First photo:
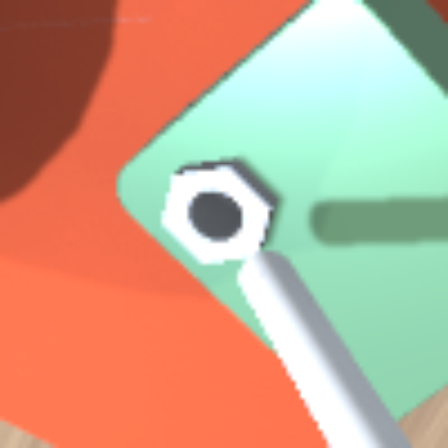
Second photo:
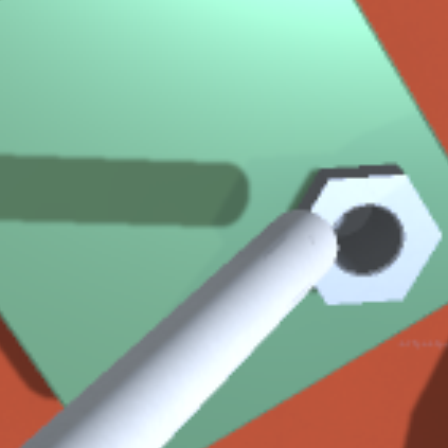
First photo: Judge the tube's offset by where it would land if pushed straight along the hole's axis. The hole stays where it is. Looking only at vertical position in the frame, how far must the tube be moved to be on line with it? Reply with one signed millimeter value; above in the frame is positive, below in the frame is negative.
+3.4 mm
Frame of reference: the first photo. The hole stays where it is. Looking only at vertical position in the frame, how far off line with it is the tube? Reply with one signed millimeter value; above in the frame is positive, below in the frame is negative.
-3.4 mm
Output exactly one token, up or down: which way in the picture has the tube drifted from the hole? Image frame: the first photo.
down
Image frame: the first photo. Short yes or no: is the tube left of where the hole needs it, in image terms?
No
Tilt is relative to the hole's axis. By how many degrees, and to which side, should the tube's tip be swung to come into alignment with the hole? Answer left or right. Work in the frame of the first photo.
28 degrees, right
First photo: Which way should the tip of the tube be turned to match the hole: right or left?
Right
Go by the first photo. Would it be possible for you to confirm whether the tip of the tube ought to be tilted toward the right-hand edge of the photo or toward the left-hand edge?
It ought to be tilted toward the right-hand edge.
